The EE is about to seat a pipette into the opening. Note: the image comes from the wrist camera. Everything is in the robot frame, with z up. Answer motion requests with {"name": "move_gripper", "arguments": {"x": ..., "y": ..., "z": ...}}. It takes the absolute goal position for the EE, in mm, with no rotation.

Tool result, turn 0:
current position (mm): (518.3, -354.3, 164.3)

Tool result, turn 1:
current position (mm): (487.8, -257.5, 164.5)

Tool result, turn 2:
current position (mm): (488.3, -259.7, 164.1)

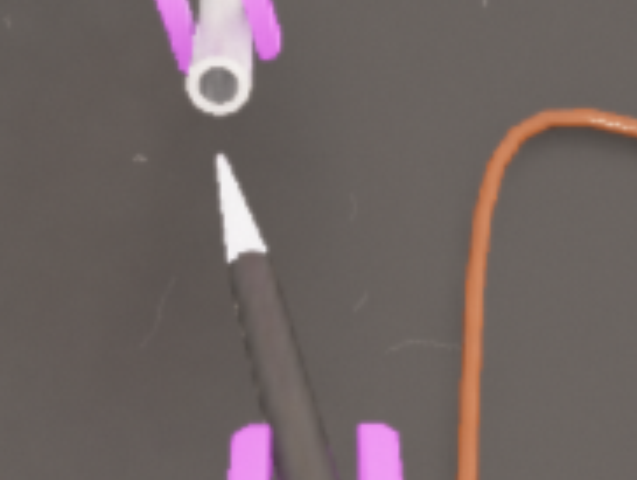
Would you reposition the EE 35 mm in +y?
{"name": "move_gripper", "arguments": {"x": 488.3, "y": -224.7, "z": 164.1}}
